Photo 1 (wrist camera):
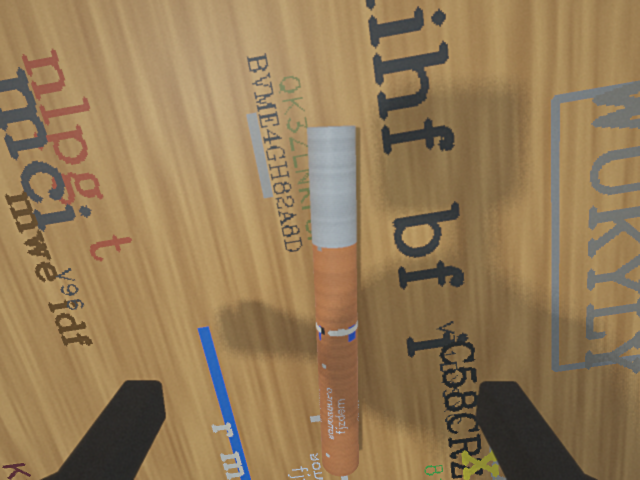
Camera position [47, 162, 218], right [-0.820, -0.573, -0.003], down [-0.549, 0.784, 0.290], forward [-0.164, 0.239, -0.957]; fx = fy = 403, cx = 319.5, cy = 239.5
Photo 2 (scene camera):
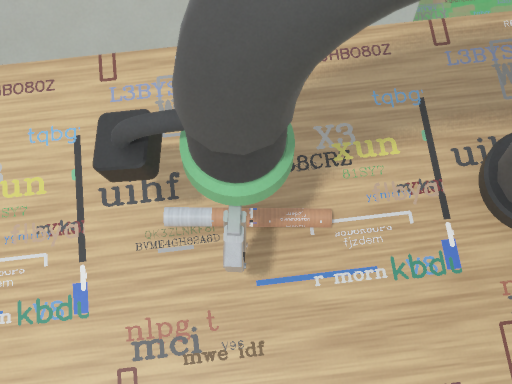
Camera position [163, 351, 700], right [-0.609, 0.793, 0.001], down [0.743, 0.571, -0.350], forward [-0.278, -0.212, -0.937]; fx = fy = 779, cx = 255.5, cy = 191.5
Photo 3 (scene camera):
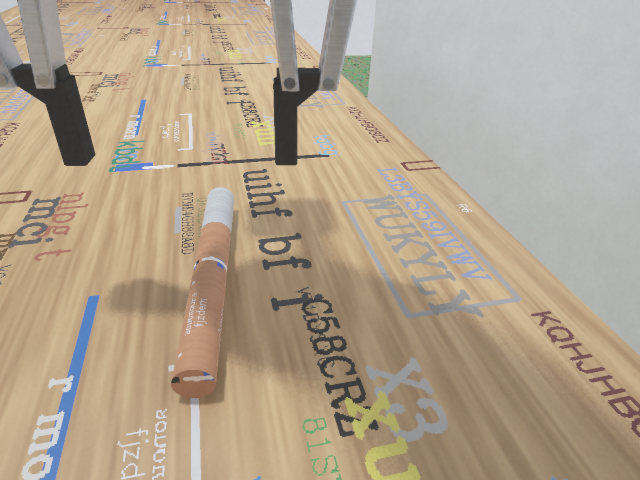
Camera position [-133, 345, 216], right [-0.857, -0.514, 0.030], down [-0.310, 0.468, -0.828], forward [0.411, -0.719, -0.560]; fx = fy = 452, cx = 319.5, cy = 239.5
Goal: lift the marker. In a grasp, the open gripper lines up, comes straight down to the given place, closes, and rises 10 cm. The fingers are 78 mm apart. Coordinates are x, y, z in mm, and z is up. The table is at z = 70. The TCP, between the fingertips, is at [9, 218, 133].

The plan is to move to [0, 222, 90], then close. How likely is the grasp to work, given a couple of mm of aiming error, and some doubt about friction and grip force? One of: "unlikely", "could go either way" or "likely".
unlikely
